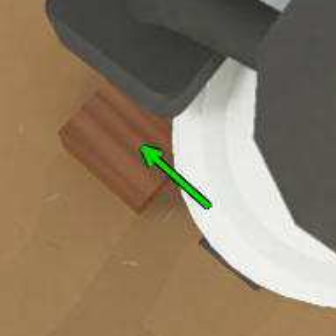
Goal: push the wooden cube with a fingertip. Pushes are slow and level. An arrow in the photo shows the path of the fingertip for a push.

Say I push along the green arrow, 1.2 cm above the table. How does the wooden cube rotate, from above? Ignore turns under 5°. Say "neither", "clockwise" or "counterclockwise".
neither
